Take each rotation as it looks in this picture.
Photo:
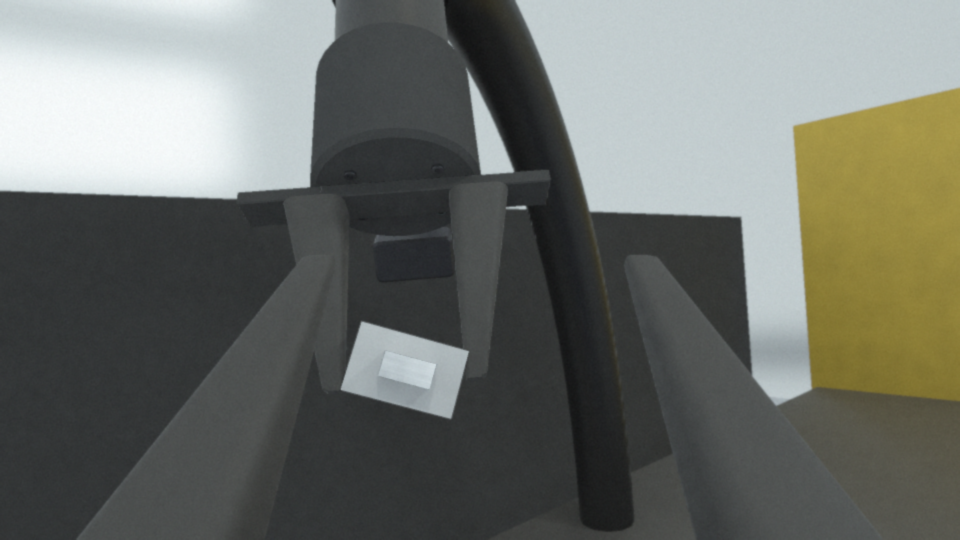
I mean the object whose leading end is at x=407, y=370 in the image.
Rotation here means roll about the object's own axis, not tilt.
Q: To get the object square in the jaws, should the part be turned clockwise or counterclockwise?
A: counterclockwise
